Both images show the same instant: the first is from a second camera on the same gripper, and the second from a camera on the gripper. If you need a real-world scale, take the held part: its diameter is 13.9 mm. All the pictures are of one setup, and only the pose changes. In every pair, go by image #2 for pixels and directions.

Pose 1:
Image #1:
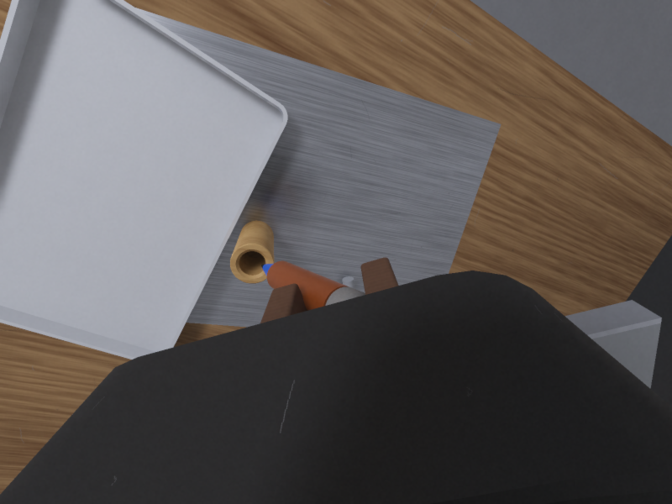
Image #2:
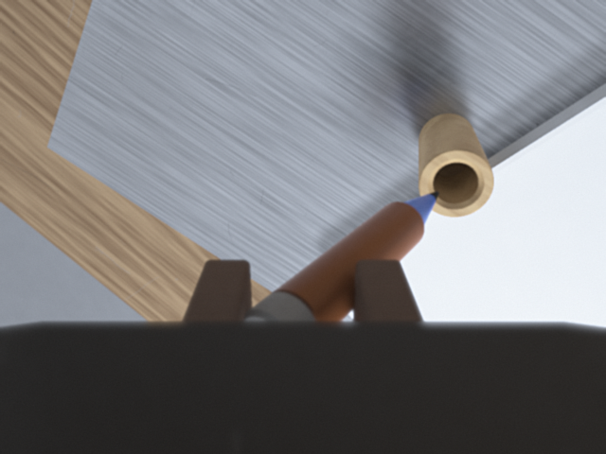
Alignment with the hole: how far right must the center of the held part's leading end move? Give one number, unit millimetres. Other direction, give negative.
+6
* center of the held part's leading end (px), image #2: (437, 193)
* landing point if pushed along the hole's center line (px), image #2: (436, 184)

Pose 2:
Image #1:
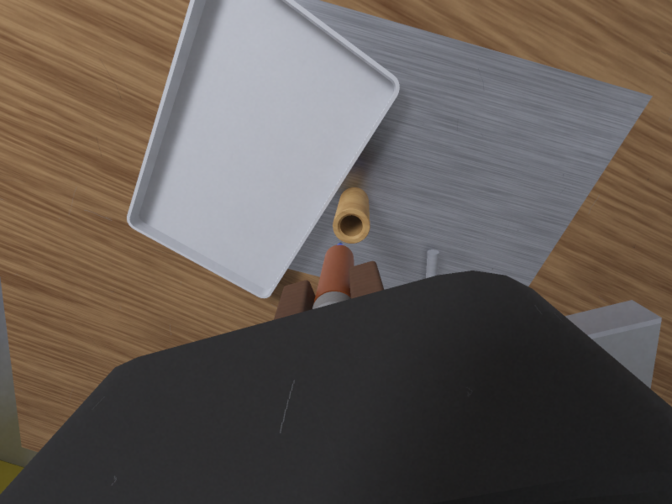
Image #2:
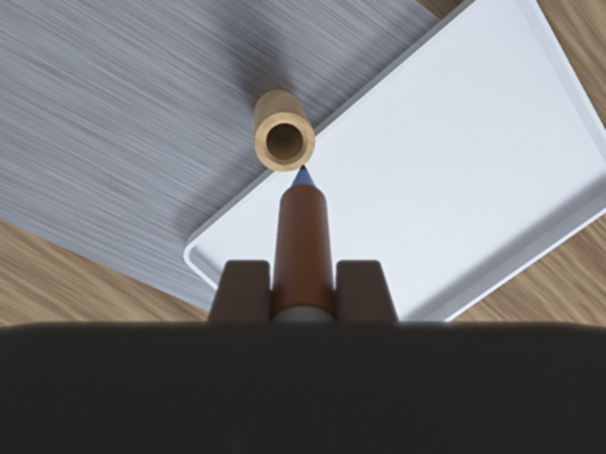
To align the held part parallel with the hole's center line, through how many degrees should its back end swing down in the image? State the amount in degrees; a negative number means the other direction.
-7.3
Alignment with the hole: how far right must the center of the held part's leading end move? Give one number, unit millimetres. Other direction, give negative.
-5
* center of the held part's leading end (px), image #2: (303, 166)
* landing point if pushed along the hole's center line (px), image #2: (296, 146)

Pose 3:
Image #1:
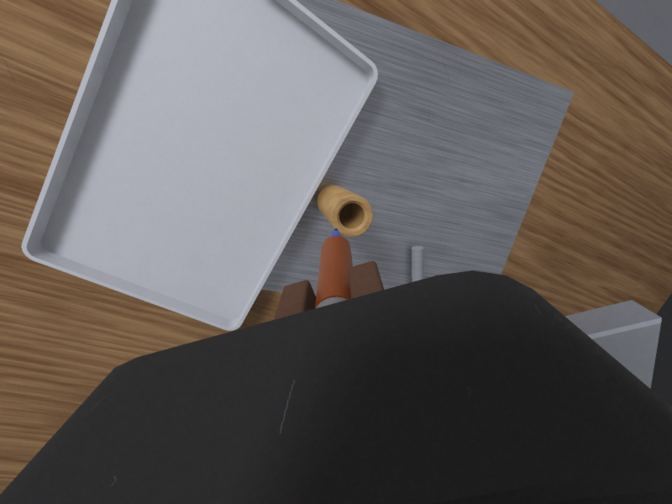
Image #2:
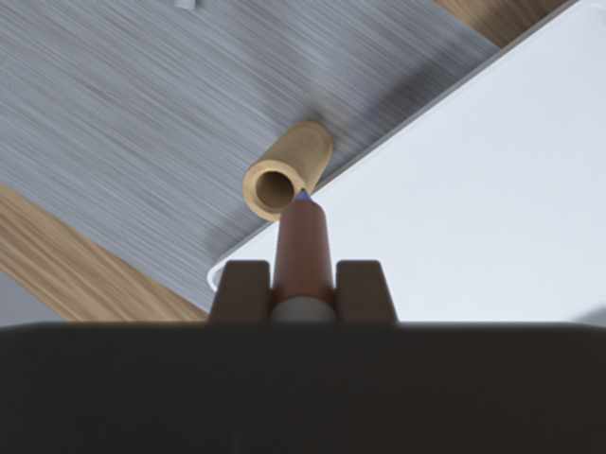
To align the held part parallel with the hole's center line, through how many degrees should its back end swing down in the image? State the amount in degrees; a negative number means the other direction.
+1.9
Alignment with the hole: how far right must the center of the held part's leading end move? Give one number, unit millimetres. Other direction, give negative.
-12
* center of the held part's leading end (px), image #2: (302, 189)
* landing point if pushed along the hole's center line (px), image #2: (304, 186)

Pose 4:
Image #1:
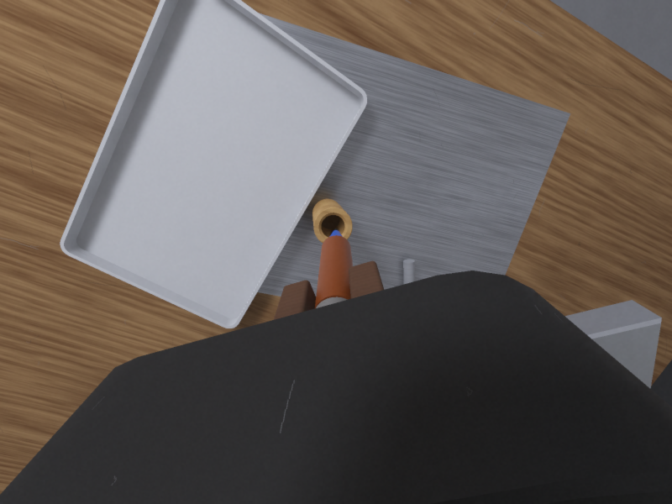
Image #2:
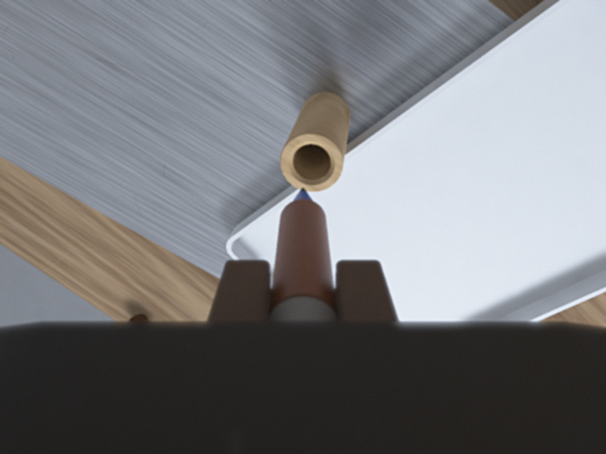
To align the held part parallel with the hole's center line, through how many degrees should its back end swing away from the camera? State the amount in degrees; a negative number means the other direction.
+8.3
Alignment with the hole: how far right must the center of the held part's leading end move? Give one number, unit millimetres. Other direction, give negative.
0
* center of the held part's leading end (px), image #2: (302, 189)
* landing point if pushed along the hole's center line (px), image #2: (309, 168)

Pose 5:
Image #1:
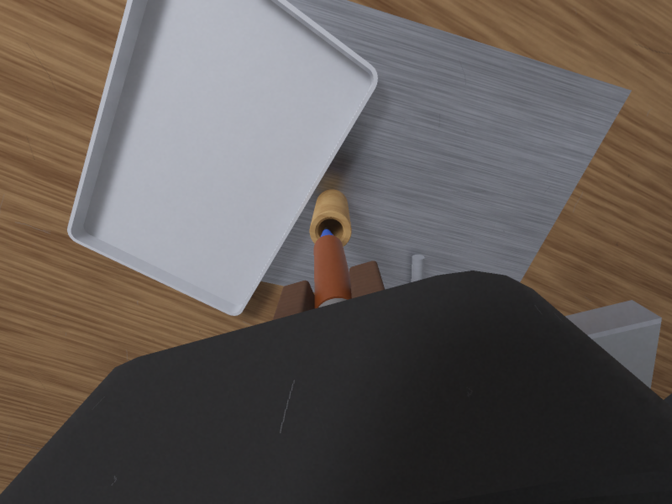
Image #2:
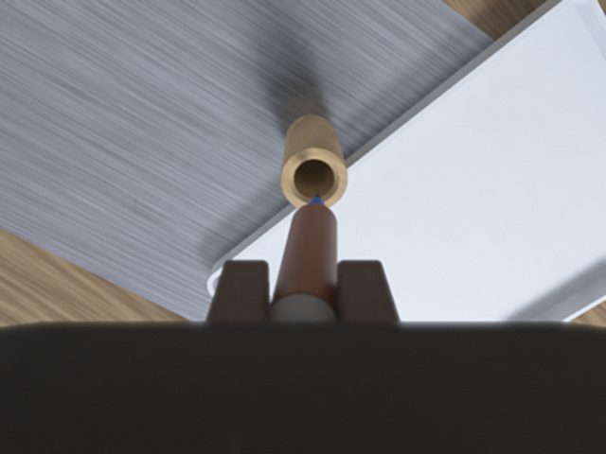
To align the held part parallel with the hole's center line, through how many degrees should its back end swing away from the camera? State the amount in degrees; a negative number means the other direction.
+2.4
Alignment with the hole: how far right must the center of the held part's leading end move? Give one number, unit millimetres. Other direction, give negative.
-1
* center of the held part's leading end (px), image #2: (317, 196)
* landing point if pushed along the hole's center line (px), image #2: (317, 191)

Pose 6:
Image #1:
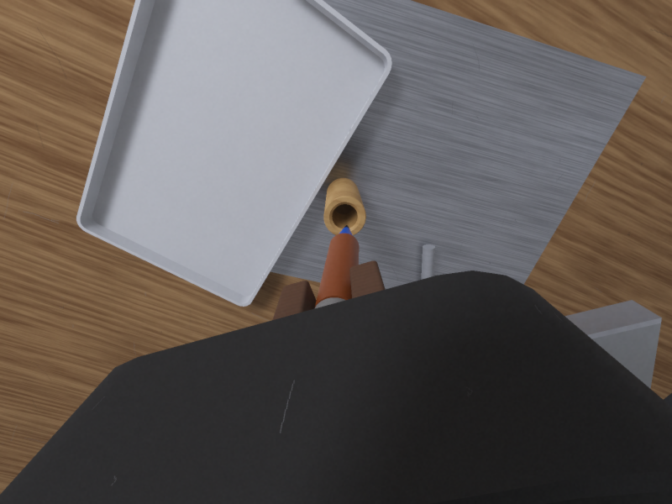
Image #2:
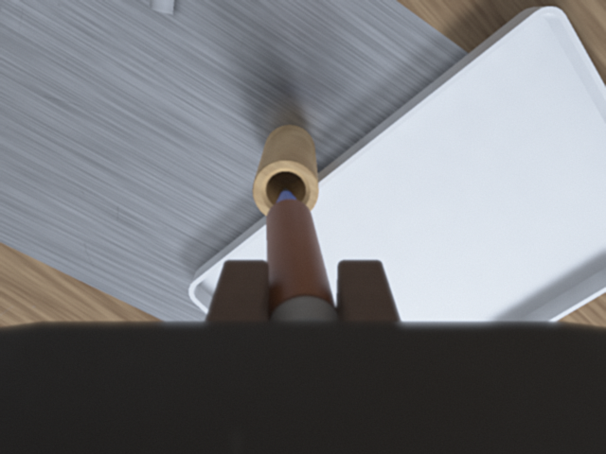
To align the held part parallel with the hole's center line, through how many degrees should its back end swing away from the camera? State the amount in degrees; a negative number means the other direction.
+0.5
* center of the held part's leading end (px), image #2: (285, 189)
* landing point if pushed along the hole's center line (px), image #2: (285, 183)
